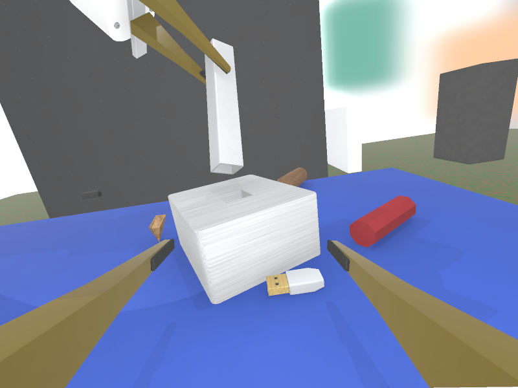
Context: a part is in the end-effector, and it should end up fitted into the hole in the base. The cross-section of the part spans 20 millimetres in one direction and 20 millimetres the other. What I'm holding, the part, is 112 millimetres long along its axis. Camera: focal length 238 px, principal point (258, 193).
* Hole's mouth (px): (234, 195)
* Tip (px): (226, 169)
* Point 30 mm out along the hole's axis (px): (226, 154)
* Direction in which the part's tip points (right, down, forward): [0.10, 0.96, -0.25]
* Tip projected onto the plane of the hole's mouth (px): (230, 190)
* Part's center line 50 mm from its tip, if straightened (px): (214, 100)
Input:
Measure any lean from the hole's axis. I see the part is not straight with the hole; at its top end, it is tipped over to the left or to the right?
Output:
It is tipped to the right.
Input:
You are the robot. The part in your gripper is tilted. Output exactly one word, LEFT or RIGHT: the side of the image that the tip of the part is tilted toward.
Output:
LEFT
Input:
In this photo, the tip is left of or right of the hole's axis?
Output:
Left
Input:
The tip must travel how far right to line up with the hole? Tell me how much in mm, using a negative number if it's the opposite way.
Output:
1.8
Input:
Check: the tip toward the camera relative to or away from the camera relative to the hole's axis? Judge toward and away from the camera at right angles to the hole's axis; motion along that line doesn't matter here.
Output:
Away
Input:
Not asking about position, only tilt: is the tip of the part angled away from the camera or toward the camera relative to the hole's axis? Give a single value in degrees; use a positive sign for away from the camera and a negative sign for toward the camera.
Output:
-31
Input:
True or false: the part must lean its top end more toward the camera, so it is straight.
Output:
True
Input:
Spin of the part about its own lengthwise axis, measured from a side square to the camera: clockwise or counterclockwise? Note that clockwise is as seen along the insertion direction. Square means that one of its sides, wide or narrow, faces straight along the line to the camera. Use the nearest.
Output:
Counterclockwise
